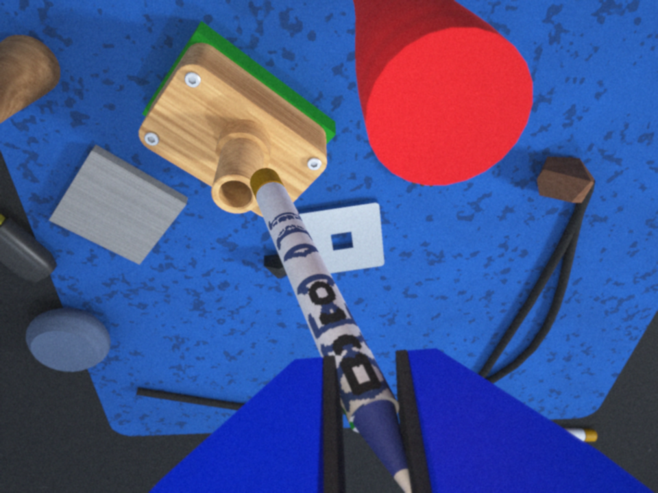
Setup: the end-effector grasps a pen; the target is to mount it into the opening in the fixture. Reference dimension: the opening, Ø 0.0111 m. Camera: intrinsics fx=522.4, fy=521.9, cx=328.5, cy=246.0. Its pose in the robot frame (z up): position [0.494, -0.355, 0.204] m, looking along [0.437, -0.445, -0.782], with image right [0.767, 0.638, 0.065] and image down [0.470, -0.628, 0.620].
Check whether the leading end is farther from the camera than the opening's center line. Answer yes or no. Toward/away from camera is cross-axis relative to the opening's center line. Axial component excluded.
No
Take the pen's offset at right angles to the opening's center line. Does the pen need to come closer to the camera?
No.
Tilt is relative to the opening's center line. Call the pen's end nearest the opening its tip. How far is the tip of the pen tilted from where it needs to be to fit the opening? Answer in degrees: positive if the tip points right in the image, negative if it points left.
-15°
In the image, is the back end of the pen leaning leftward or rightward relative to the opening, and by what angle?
Rightward, 15°
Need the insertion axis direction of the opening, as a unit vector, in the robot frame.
[0.00, 0.07, -1.00]
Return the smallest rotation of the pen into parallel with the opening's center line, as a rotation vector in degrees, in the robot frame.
[15, -9, -1]
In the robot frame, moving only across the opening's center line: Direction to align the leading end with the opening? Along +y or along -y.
-y
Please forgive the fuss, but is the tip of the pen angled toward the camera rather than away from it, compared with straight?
No
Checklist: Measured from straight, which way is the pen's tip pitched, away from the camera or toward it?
The tip is pitched 10° away from the camera.
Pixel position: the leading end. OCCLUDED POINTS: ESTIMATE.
(264, 180)
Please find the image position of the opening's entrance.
(235, 195)
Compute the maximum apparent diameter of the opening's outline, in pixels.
34
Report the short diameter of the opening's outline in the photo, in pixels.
27
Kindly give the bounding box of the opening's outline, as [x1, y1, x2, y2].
[218, 181, 251, 208]
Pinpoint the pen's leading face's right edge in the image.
(275, 180)
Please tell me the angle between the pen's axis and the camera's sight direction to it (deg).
29
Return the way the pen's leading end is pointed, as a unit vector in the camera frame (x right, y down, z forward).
[-0.31, -0.55, 0.78]
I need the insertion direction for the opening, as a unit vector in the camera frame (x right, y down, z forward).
[-0.02, -0.66, 0.75]
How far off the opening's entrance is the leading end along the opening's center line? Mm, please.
10.6 mm
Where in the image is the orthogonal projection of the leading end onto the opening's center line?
(231, 215)
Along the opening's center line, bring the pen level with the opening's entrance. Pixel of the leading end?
(266, 160)
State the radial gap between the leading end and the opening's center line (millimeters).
17.4
